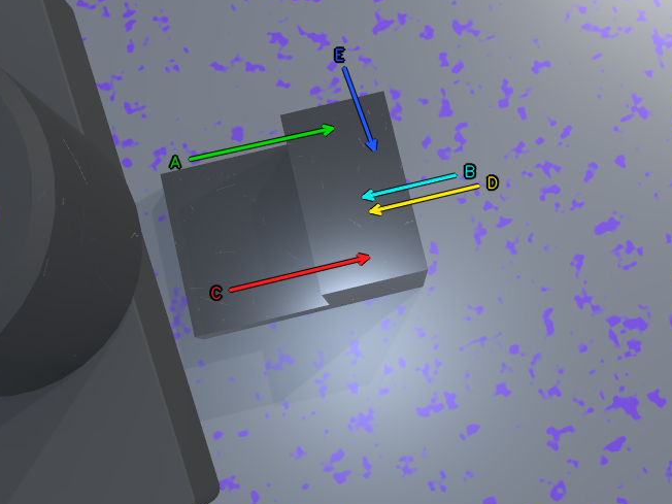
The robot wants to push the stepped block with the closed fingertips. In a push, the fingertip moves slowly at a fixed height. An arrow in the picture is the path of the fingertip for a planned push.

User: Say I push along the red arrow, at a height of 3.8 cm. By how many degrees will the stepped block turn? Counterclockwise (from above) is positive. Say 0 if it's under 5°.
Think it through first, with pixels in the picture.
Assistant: The push goes from (230, 290) to (367, 257).
In the picture, it goes mostly right.
The center of mass is at (322, 217). Projected to the push's height, it's at (318, 207).
The push's line passes below the center of mass.
Pushing right, below the center of mass, turns it counterclockwise.
Answer: 26
